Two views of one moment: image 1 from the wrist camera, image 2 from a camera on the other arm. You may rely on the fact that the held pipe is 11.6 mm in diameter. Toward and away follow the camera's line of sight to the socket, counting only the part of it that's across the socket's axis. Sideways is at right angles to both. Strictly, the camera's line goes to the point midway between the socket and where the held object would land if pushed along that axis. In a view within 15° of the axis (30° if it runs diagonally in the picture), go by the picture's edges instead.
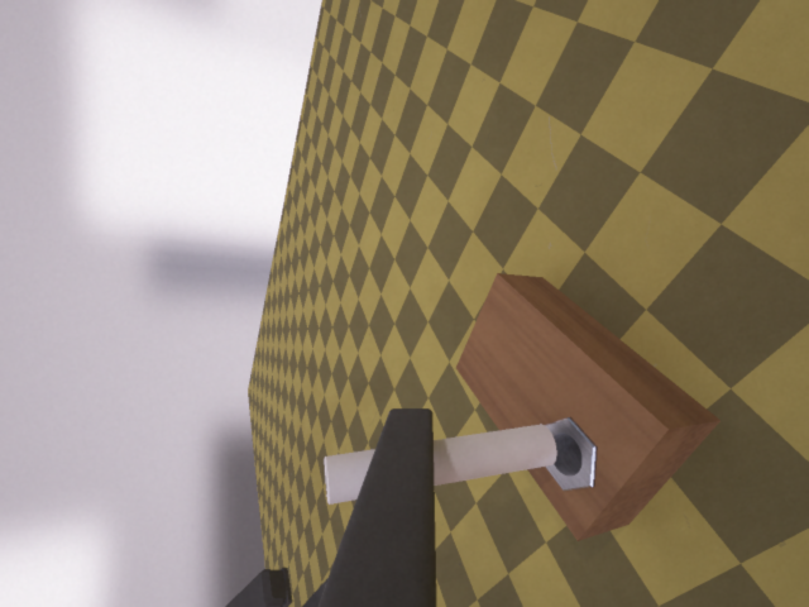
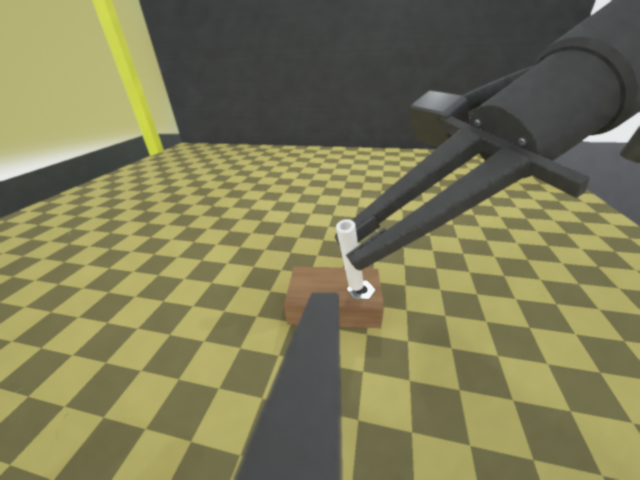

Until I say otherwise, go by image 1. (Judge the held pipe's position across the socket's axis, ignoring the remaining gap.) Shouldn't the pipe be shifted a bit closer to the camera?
Yes
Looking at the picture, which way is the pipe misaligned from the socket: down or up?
Up
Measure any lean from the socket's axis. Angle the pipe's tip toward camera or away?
away
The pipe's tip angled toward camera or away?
toward
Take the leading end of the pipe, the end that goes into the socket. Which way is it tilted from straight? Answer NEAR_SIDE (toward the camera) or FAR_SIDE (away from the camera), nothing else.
NEAR_SIDE
